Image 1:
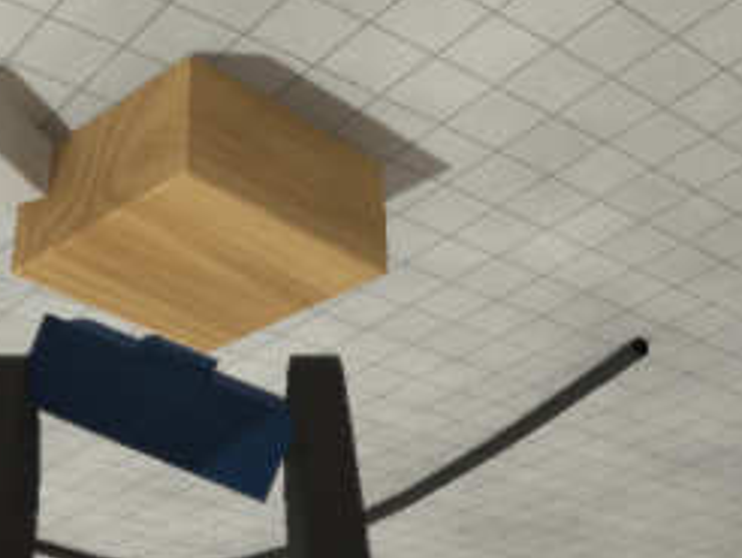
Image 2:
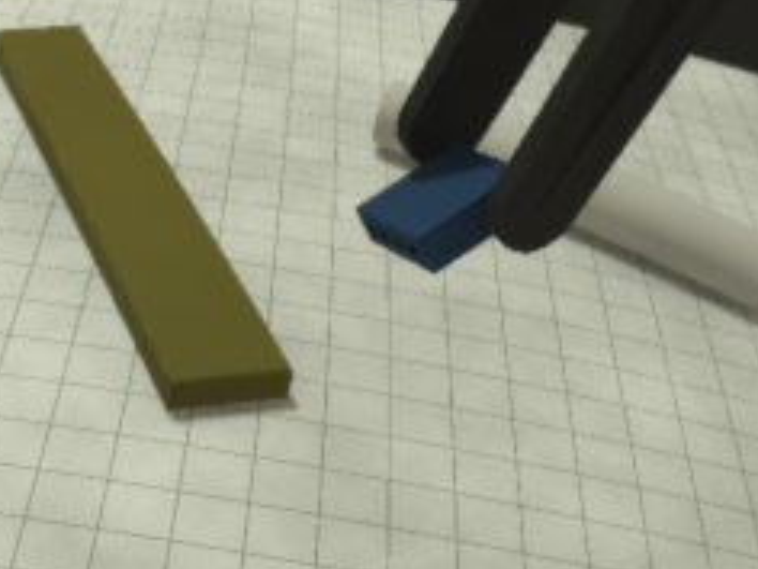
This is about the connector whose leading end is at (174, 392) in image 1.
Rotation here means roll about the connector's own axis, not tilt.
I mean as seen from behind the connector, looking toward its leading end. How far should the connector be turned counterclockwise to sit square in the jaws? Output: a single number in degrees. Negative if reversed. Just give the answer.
+22
